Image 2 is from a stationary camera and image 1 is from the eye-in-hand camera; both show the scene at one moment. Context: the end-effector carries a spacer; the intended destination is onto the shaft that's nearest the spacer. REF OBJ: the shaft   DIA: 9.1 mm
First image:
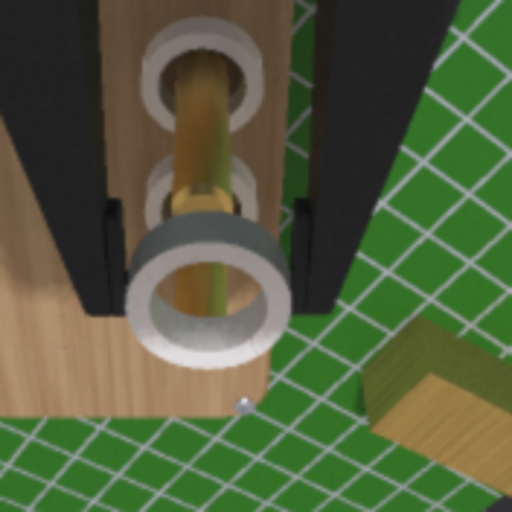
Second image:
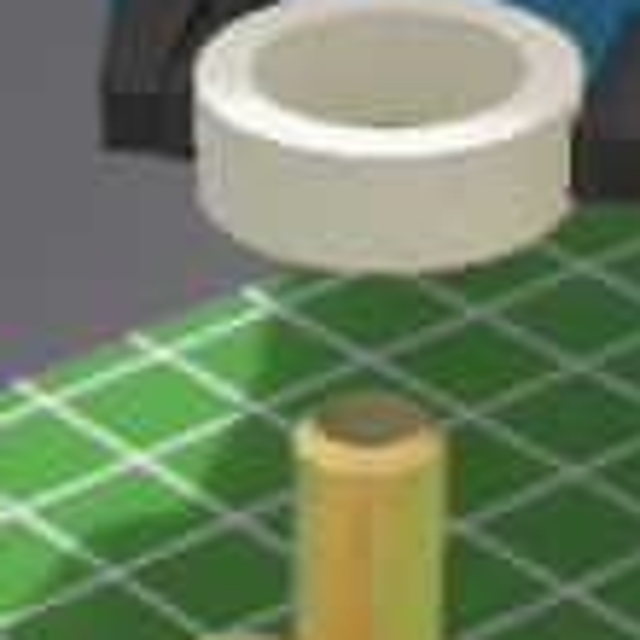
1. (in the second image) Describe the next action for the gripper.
It's lined up and straight, so guide it straight on.
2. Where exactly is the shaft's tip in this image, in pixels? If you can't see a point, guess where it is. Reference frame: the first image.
[201, 213]
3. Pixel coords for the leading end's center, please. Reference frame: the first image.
[208, 274]
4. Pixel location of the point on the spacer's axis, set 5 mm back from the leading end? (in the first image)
[208, 297]
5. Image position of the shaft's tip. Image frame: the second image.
[369, 418]
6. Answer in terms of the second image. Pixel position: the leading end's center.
[387, 186]
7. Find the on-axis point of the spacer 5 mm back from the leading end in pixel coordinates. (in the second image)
[388, 106]
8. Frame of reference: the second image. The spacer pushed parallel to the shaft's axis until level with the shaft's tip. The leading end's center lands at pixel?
[385, 417]
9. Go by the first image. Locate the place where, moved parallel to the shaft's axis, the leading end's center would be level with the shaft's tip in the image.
[207, 211]
